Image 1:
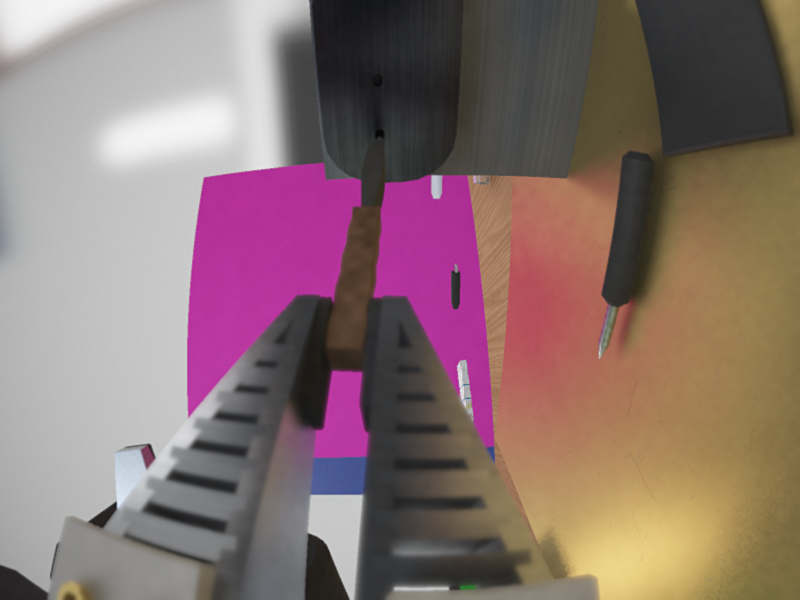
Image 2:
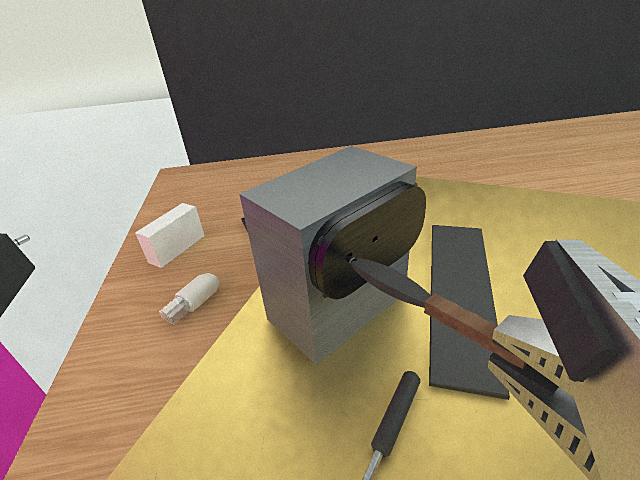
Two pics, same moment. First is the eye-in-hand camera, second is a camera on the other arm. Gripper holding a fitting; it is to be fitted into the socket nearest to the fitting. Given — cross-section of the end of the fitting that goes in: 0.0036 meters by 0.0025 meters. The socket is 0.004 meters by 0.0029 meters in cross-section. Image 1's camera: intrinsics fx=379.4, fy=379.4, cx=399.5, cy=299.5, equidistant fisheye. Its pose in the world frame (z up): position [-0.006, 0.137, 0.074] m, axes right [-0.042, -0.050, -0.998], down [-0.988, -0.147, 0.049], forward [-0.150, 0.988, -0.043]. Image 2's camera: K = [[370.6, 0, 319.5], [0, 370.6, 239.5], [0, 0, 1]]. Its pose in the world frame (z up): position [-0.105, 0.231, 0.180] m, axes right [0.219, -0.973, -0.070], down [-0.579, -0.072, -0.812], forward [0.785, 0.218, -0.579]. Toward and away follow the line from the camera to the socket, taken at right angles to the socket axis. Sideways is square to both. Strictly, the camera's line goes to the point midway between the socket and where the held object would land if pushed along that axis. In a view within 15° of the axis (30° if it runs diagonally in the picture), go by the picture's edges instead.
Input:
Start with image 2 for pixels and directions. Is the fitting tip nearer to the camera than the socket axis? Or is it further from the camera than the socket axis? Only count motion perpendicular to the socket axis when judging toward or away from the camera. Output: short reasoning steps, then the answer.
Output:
Image 2: tip at (347, 258), socket at (349, 255)
Image 1: tip at (380, 139), socket at (379, 135)
Let g be the gap along the axis, d the offset away from image 2's camera, and s the offset downward in image 2
s ≈ 1.4 mm
In image 2 it looks -0.3 mm out along the axis: 0.83 g + 0.56 d = -0.3
In image 1 it looks 1.5 mm out along the axis: 0.32 g - 0.61 d + 0.72 s = 1.5
Solving: g = 0.1 mm, d = -0.7 mm
Answer: Nearer

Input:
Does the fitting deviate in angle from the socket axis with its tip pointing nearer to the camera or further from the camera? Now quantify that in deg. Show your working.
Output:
Tip at (347, 258)
50 mm back along its center line: (439, 308)
If it were straight, that would be at (441, 313)
The difference has a component of 4.2 px nearer to the camera
At about 0.91 px/mm, that's 4.2 / 0.91 = 4.6 mm
Its tail end leans asin(4.6 / 50) = 5° that way, so its tip points further from the camera
Answer: Further, 5°

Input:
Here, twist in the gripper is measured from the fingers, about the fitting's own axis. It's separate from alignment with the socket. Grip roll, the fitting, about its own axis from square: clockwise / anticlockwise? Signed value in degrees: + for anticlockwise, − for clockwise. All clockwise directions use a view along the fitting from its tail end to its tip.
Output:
0

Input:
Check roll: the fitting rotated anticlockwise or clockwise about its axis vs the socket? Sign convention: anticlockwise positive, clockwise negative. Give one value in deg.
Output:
0

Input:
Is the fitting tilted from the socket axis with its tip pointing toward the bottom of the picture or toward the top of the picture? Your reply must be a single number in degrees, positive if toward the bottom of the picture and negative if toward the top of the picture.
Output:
2

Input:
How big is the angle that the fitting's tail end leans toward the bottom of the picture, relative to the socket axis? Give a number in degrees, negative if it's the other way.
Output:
-2
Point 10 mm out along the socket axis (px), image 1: (380, 145)
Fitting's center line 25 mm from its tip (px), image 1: (374, 175)
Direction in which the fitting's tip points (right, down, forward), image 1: [0.02, -0.72, 0.69]
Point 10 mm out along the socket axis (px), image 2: (365, 265)
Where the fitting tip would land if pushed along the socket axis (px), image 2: (347, 257)
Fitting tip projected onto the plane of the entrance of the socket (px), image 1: (380, 139)
